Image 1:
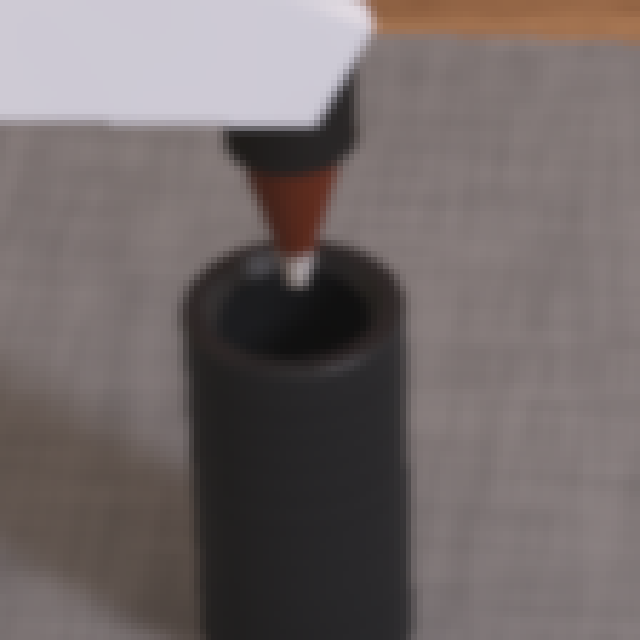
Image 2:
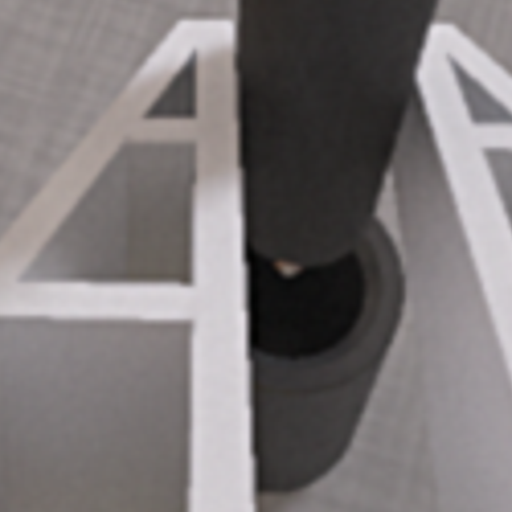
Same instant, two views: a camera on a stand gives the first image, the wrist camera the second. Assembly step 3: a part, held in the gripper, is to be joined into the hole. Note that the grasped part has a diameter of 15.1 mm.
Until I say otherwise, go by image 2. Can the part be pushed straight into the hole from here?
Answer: Yes. It's lined up and straight, so slide it straight in.
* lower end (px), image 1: [297, 283]
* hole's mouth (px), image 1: [293, 303]
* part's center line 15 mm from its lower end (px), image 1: [292, 176]
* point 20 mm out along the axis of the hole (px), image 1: [286, 161]
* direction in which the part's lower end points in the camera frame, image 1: [0.06, 0.77, 0.64]
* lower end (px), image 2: [287, 266]
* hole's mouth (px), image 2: [290, 279]
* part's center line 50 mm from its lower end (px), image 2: [327, 49]
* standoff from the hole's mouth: 2.5 mm
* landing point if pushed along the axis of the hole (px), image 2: [286, 273]
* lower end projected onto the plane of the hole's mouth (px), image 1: [297, 300]
